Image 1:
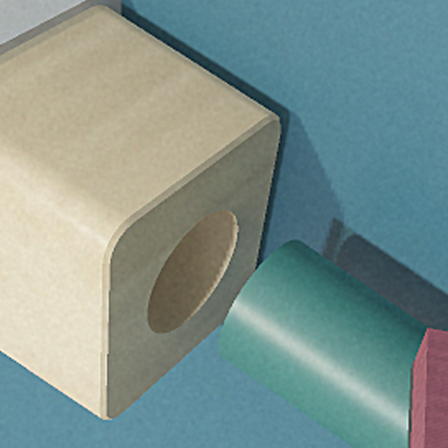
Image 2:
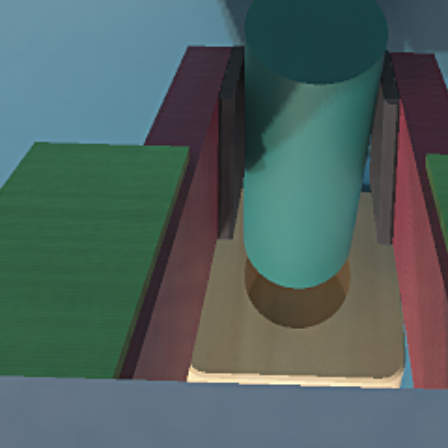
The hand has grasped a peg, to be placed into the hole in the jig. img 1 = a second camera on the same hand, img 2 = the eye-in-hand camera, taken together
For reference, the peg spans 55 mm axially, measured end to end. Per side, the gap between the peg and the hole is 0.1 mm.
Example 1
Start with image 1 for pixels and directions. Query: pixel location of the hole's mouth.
x=194, y=273
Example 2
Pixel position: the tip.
x=262, y=299
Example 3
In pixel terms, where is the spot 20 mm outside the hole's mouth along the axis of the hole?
x=316, y=352
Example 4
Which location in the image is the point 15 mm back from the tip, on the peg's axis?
x=352, y=361
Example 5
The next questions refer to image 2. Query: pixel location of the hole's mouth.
x=297, y=273
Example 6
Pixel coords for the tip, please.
x=297, y=233
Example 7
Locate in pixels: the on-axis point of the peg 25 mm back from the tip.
x=305, y=152
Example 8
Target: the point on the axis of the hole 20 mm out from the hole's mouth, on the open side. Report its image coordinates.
x=299, y=215
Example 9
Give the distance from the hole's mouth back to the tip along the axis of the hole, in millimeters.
9.4
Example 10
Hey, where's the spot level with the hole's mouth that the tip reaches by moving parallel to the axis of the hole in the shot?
x=297, y=260
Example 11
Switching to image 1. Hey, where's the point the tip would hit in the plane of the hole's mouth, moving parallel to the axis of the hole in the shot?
x=205, y=262
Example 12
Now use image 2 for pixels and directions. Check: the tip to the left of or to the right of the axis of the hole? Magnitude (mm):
0.2 mm left
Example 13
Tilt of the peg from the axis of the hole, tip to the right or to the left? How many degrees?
2° left
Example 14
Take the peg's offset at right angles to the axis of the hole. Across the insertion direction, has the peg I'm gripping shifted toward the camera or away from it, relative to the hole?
It has shifted away from the camera.
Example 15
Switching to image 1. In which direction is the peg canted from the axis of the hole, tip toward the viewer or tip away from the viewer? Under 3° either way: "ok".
ok
